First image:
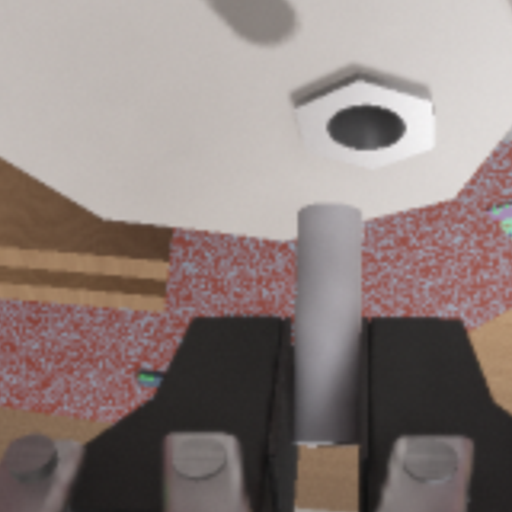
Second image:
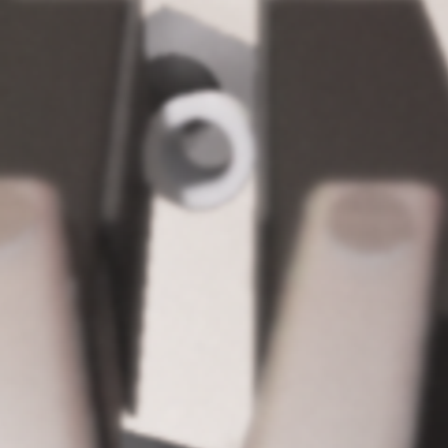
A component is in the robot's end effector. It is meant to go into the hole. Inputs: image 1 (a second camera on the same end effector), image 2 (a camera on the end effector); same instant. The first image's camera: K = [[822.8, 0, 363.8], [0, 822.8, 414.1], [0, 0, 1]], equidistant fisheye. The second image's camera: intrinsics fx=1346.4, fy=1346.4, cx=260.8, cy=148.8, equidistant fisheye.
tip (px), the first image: (330, 213)
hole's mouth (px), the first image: (366, 128)
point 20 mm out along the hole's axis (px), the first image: (364, 279)
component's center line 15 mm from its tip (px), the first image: (327, 345)
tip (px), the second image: (211, 137)
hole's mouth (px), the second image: (172, 104)
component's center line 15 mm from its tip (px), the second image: (204, 146)
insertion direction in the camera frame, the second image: [0.00, -0.25, 0.97]
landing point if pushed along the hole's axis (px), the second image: (215, 105)
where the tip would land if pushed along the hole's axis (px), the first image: (333, 127)

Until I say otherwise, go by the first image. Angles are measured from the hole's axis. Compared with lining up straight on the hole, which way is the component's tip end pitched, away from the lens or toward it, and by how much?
Toward the lens, 12°

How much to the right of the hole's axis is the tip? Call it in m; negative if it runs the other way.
-0.0039

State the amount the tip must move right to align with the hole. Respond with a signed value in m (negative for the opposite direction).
0.0039
